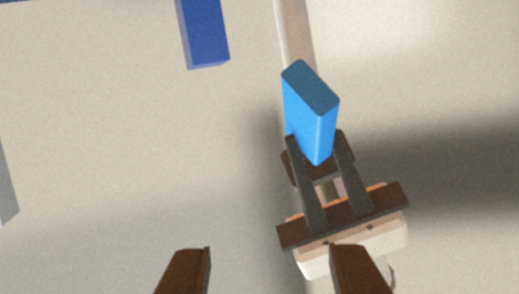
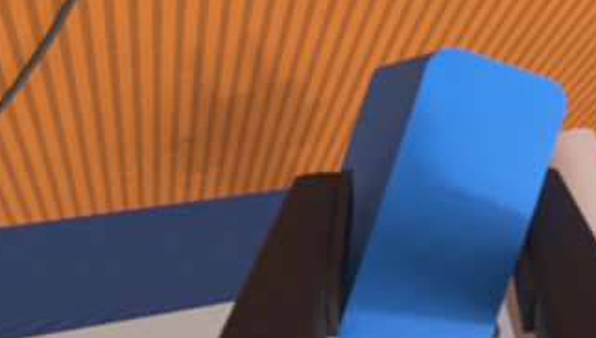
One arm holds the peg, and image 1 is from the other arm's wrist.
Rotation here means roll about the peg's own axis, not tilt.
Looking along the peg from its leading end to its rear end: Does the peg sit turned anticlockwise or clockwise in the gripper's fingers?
Anticlockwise

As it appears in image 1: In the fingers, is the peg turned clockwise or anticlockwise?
Anticlockwise

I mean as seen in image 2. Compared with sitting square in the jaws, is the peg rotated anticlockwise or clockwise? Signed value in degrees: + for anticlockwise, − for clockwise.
-20
